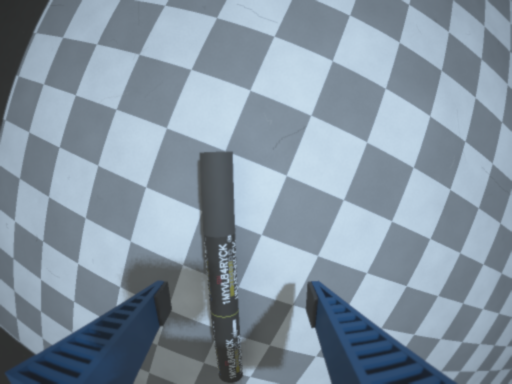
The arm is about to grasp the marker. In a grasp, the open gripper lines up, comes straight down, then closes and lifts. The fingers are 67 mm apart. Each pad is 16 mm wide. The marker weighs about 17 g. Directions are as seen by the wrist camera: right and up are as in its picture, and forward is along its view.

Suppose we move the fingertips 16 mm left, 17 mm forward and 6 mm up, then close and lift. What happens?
It's held firmly, and lifts cleanly.
